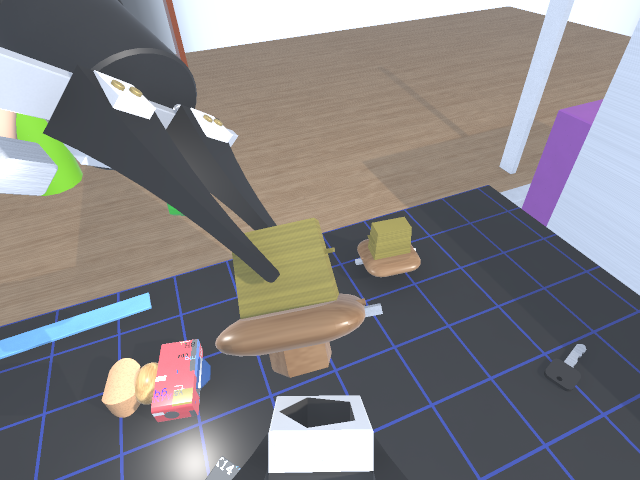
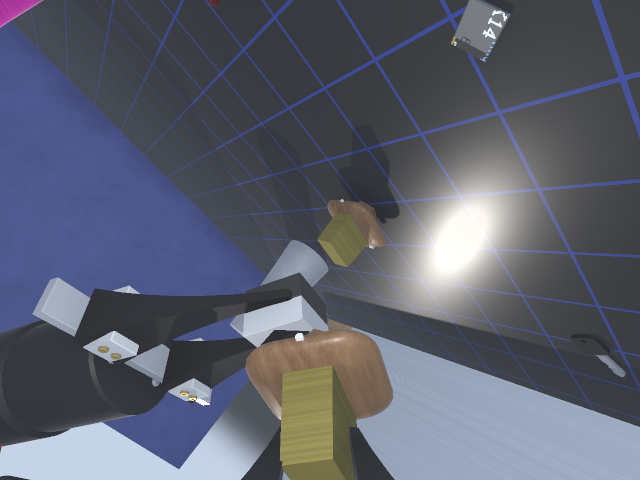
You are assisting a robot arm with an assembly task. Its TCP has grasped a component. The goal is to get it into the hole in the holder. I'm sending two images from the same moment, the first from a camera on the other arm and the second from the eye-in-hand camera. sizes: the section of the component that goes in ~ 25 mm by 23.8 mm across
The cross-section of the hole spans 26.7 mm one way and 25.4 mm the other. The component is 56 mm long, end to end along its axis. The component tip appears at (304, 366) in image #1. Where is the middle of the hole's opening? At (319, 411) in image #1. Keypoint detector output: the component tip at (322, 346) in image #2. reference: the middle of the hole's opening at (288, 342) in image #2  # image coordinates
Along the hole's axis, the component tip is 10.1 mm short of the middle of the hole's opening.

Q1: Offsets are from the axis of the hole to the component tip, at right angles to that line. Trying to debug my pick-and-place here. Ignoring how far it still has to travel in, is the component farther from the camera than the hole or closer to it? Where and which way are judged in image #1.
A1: Farther
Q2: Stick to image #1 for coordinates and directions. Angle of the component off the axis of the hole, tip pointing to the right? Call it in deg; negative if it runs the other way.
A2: +11.9
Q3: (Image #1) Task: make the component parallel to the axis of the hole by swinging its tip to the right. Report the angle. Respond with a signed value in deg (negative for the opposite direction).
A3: -11.9
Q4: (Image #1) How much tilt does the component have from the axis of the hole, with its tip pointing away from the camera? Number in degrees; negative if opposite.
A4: +0.3
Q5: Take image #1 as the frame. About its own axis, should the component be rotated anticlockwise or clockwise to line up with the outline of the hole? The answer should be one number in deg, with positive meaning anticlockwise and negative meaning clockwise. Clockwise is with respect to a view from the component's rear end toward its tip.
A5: +7.5
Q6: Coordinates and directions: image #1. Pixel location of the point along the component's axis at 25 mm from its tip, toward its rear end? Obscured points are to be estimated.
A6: (291, 303)
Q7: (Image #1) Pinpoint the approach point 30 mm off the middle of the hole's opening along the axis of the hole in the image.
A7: (319, 323)
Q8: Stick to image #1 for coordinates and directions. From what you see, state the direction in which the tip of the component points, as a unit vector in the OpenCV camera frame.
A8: [0.21, 0.98, -0.03]
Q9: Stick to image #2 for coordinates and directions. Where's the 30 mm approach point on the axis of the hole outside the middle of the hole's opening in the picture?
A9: (289, 405)
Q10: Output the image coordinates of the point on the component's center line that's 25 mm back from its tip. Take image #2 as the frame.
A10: (321, 398)
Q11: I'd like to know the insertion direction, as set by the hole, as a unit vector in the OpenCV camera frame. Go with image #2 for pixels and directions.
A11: [-0.08, -0.73, 0.68]
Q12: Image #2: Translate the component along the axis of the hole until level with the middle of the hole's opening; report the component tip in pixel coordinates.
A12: (320, 326)
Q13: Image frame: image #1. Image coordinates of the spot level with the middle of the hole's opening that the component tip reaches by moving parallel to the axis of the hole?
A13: (304, 392)
